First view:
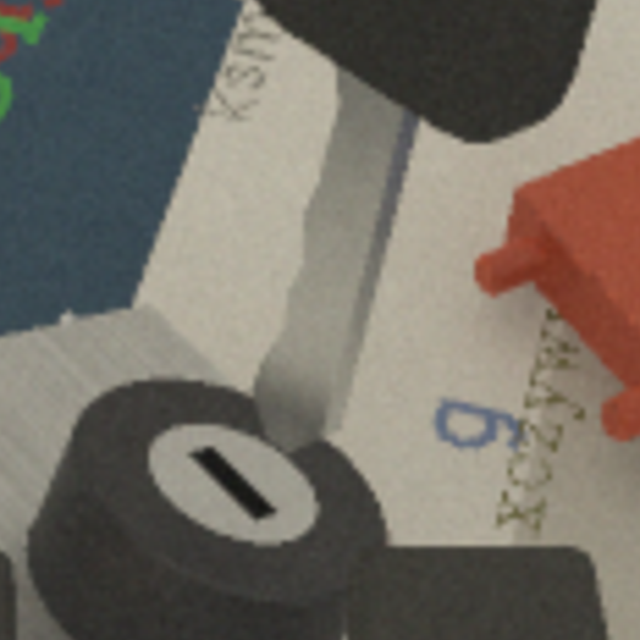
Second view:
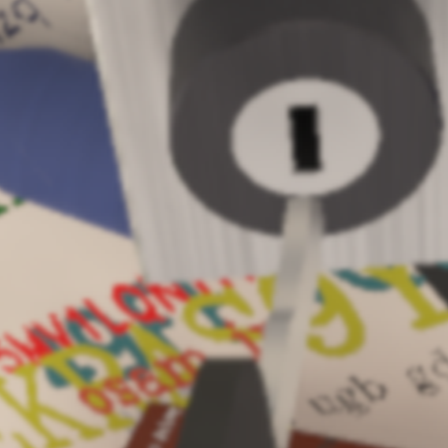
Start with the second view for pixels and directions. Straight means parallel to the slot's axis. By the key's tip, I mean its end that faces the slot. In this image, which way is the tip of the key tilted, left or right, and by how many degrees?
Right, 9 degrees
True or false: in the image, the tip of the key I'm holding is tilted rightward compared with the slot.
True
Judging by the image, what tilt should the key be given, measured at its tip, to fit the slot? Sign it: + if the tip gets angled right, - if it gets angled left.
-9°
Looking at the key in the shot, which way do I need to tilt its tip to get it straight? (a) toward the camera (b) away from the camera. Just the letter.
a
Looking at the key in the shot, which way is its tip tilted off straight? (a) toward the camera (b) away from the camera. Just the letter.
b
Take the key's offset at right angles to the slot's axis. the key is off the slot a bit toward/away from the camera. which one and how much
away, 2.6 mm
